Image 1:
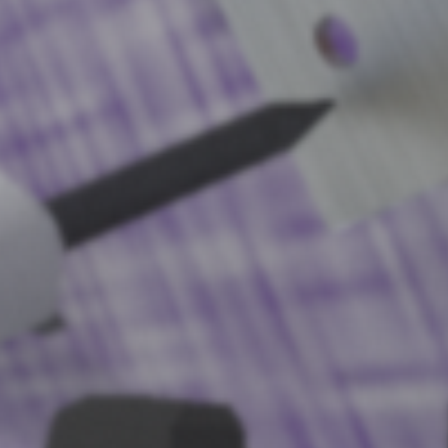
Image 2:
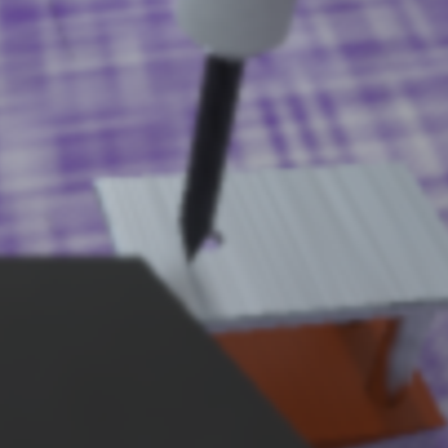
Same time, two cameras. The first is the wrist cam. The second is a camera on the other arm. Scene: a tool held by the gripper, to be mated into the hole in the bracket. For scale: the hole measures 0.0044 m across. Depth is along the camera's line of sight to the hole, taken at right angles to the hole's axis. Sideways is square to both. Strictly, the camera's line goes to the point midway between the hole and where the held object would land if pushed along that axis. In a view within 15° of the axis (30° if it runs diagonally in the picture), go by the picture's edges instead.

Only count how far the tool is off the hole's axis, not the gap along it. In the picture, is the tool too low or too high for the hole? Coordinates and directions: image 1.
It's too low in the picture.
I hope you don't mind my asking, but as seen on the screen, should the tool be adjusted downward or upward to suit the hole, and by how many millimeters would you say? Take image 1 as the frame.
Upward, 4.2 mm
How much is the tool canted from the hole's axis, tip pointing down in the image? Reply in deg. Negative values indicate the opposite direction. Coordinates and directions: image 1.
-2.1
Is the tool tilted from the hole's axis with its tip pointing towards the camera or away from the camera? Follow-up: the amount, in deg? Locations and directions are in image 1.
Towards, 1.5 deg
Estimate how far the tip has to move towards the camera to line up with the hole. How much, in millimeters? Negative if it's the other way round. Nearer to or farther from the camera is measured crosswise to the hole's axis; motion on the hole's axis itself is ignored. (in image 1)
2.6
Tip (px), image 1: (333, 102)
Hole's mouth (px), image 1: (335, 42)
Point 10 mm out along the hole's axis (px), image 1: (243, 76)
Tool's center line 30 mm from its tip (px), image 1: (36, 234)
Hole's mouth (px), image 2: (204, 237)
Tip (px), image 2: (189, 262)
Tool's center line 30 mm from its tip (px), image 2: (228, 43)
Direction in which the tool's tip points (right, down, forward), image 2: [-0.10, 0.78, 0.62]
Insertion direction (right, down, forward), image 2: [-0.12, 0.80, 0.58]
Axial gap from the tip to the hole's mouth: 0.2 mm
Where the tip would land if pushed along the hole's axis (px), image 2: (188, 263)
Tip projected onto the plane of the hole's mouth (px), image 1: (335, 102)
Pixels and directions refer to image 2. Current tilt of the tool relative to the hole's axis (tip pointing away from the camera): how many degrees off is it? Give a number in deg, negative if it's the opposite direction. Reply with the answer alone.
2.4
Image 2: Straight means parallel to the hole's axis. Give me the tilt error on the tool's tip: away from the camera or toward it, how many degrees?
Away from the camera, 2.4°
